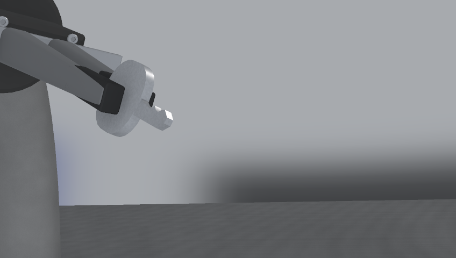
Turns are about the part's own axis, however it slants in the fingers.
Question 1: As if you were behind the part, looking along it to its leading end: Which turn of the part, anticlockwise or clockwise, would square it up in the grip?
Clockwise
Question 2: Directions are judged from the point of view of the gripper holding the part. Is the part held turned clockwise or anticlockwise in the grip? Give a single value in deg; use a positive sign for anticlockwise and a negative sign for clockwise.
12
